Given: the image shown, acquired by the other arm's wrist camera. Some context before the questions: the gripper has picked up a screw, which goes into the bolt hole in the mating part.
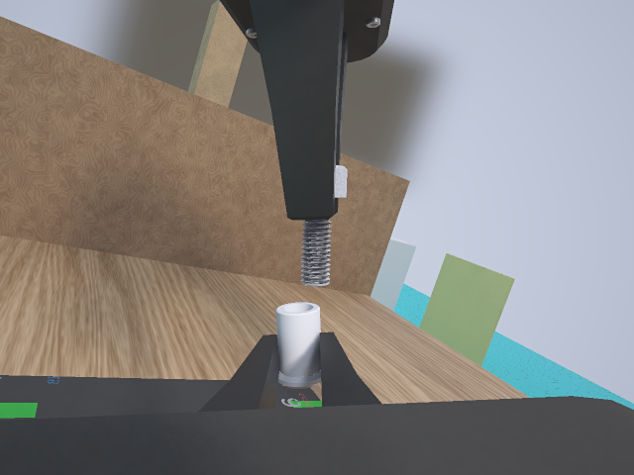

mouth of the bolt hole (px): (297, 307)
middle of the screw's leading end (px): (315, 283)
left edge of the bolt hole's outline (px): (282, 308)
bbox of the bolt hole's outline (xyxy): [282, 303, 313, 312]
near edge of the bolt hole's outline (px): (297, 312)
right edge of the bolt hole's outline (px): (313, 306)

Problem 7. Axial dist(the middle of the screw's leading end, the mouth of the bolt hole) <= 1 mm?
no
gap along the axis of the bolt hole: 8.8 mm
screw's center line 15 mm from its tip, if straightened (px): (313, 239)
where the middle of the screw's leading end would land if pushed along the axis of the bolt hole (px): (316, 308)

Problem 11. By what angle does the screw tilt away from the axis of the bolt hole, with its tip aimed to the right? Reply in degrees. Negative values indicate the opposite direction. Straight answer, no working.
-4

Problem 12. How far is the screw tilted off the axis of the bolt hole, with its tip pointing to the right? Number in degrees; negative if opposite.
-4

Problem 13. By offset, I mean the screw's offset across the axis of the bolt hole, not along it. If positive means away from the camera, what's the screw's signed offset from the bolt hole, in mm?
-2.5 mm

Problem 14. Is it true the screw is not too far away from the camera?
Yes

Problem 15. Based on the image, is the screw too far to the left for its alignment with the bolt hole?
No

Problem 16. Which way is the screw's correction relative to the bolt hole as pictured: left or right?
Left
